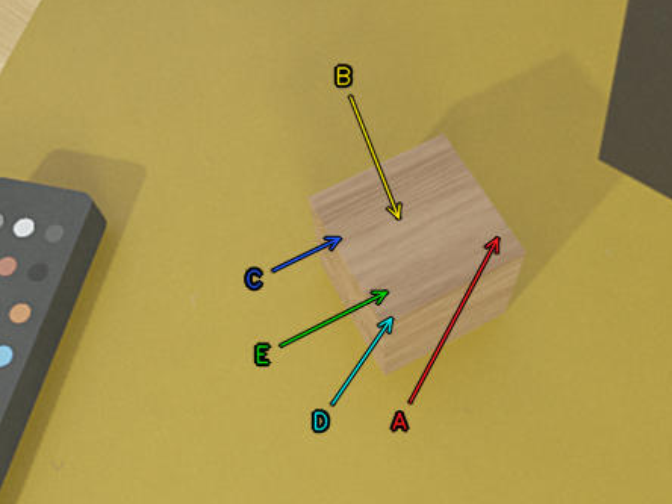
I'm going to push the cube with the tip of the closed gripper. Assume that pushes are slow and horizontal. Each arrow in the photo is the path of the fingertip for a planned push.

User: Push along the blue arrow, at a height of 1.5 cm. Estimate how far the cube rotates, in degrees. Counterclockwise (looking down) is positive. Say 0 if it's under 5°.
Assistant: -28
